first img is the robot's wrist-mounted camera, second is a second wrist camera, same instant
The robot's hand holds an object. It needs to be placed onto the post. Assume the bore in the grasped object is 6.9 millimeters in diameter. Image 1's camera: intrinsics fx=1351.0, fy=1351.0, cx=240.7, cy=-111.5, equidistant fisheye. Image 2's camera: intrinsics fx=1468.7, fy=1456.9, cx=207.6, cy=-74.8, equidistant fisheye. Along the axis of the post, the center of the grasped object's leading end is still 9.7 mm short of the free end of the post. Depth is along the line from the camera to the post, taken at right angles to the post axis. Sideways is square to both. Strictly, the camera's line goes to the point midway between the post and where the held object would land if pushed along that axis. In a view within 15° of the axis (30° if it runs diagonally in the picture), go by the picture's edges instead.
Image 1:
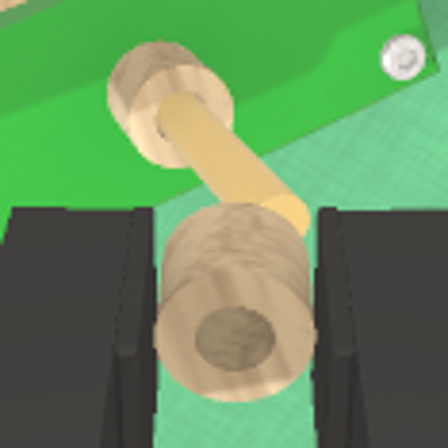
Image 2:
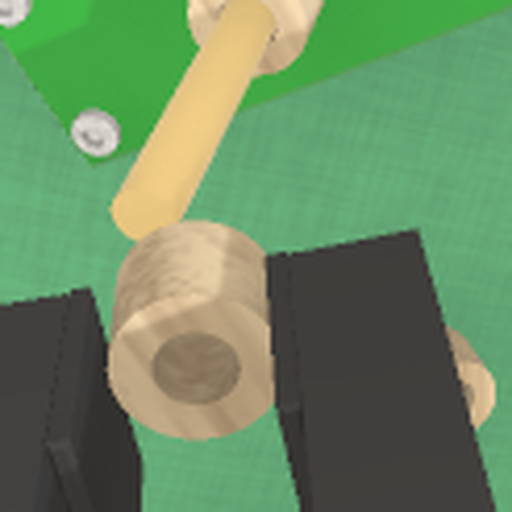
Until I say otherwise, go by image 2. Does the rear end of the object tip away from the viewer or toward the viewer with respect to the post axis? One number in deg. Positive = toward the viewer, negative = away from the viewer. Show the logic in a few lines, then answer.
Leading end at (196, 289)
10 mm back along its center line: (196, 352)
If it were straight, that would be at (161, 367)
The difference has a component of 23.4 px toward the viewer
At about 8.43 px/mm, that's 23.4 / 8.43 = 2.8 mm
Its rear end leans asin(2.8 / 10) = 16° that way, so its leading end points away from the viewer
=> 16
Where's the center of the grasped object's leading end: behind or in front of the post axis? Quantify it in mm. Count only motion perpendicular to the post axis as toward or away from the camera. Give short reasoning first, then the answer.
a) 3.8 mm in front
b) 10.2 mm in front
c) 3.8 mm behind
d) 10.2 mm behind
Image 2: leading end at (196, 289), post at (144, 217)
Image 1: leading end at (235, 263), post at (280, 223)
Let g be the gap along the axis, d the offset away from image 2's camera, and s the offset to the right in image 2
s ≈ 7.1 mm
In image 2 it looks 3.5 mm out along the axis: 0.67 g + 0.74 d - 0.03 s = 3.5
In image 1 it looks -5.7 mm across the axis (right is positive): 0.95 d - 0.3 s = -5.7
Solving: g = 9.7 mm, d = -3.8 mm
=> a
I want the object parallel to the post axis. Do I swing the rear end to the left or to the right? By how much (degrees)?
11° left
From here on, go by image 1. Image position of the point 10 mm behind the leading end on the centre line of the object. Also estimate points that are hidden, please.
(235, 323)
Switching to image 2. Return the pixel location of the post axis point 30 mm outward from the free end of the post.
(22, 442)
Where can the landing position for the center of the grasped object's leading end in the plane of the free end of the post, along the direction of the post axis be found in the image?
(227, 223)
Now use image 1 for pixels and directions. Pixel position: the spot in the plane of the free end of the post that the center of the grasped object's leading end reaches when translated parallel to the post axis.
(205, 226)
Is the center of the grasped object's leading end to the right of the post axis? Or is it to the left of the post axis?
Left
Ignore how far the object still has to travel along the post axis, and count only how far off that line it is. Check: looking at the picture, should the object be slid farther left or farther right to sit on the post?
Farther right
